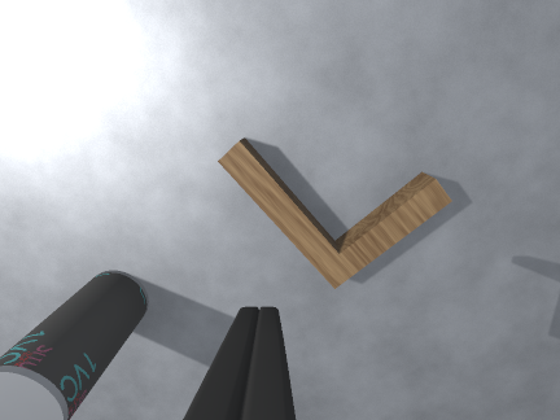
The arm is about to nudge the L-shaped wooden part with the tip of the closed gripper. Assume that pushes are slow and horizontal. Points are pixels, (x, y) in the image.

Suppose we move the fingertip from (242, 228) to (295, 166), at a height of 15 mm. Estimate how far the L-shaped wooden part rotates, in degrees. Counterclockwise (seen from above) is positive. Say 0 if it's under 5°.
-28
